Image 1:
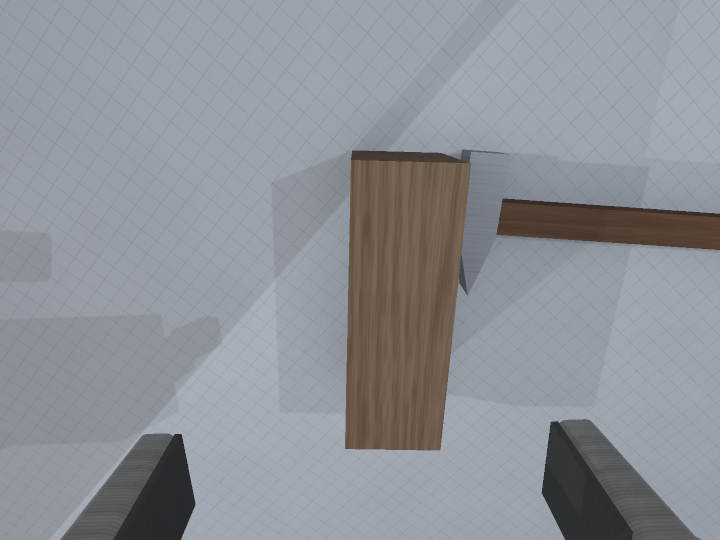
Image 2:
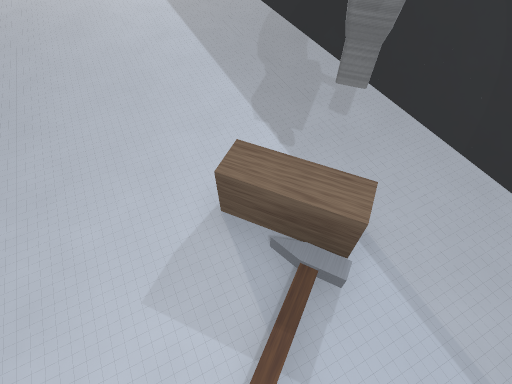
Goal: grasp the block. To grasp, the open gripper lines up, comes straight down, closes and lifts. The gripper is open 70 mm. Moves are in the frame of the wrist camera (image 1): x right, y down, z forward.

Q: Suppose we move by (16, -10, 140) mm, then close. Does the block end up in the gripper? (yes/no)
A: yes
